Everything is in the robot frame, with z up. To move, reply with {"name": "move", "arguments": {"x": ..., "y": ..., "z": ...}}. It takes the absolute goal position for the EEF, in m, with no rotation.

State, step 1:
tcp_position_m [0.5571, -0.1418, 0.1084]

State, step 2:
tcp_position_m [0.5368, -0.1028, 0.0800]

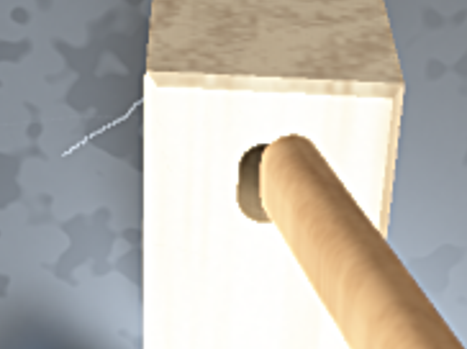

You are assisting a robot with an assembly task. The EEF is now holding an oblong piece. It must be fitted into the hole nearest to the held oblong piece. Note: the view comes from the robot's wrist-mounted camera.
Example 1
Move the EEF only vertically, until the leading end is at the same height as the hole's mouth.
{"name": "move", "arguments": {"x": 0.5368, "y": -0.1028, "z": 0.0703}}

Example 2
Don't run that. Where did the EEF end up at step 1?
[0.5571, -0.1418, 0.1084]
